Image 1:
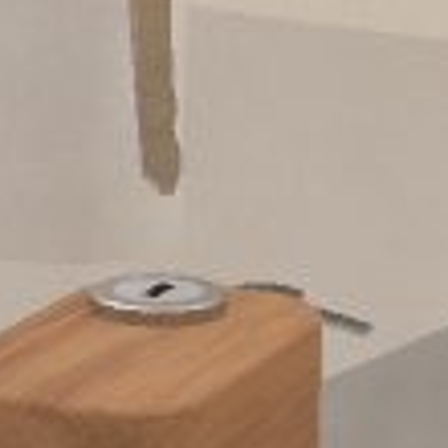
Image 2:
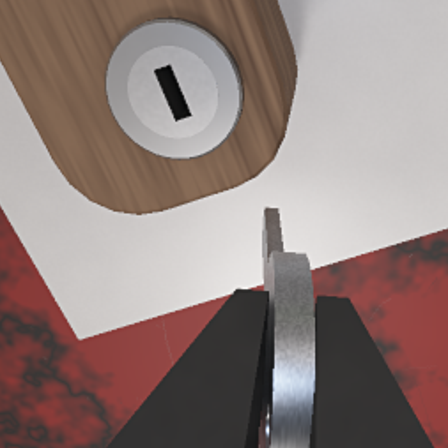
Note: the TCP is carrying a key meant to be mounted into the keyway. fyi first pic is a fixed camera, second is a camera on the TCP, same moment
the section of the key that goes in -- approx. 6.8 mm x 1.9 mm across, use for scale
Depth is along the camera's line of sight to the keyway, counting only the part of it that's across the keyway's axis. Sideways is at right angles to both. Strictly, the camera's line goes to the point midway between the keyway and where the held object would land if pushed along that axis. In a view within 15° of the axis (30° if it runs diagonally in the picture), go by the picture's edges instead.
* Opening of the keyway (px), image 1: (158, 290)
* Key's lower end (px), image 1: (165, 193)
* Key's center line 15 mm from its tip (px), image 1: (157, 93)
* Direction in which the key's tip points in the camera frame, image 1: [0.08, 0.99, 0.14]
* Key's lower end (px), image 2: (269, 224)
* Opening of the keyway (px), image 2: (173, 93)
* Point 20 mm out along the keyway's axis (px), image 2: (139, 125)
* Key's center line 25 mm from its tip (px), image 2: (275, 297)
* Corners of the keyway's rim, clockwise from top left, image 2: (153, 70), (170, 64), (192, 115), (175, 121)
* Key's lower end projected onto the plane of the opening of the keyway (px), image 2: (274, 203)
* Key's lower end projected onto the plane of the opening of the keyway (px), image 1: (164, 253)
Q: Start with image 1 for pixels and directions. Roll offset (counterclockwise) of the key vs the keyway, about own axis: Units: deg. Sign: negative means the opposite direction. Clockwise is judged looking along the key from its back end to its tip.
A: -24
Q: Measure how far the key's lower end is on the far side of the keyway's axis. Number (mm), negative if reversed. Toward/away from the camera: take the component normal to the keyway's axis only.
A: 21
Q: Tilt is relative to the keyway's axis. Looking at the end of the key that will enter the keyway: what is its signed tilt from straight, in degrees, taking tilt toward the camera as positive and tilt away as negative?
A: 3°
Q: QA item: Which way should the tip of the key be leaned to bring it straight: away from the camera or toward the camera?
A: The tip should be leaned 3° away from the camera.
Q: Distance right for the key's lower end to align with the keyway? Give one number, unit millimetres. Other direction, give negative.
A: -1
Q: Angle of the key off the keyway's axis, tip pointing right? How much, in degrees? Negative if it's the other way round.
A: 6
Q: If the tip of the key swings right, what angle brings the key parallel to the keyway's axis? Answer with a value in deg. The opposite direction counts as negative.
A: -6
